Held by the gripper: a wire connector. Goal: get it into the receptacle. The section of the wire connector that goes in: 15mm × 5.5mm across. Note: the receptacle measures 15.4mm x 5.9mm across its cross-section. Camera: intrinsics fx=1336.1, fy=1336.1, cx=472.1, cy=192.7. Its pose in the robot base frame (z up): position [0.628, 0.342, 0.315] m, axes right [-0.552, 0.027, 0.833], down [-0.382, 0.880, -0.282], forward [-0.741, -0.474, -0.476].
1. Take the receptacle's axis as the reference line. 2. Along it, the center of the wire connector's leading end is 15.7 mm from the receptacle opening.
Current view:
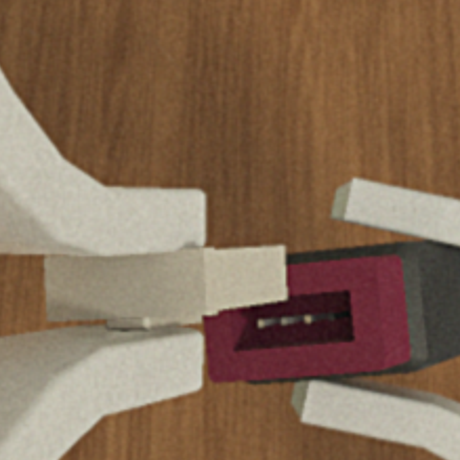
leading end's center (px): [221, 275]
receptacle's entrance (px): [290, 321]
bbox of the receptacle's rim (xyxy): [228, 289, 354, 351]
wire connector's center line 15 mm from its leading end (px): [146, 283]
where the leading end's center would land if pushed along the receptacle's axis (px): [284, 269]

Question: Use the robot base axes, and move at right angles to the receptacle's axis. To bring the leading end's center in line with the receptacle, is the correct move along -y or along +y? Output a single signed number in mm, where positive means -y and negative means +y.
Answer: -5.5

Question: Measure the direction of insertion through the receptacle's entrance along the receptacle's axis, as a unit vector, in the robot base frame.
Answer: [-0.87, -0.44, -0.22]

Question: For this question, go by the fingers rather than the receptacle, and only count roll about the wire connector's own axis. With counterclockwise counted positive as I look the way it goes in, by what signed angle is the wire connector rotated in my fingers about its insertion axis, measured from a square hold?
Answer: 4°

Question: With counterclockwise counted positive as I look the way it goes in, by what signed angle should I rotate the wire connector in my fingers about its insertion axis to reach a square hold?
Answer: -4°

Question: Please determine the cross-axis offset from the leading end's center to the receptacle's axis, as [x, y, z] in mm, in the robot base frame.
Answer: [-2.5, 5.5, -0.9]

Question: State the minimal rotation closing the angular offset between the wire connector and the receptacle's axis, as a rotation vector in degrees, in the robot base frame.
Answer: [0, 0, 0]

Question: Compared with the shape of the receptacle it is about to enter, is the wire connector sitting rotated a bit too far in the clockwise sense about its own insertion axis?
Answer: Yes

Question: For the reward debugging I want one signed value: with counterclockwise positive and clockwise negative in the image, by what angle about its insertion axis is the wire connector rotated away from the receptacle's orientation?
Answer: -3°

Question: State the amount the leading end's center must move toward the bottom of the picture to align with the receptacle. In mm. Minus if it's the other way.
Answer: +6.1

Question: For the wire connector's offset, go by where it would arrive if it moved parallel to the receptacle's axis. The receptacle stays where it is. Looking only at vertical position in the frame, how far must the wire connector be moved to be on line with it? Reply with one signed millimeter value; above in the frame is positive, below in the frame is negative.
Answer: -6.1 mm
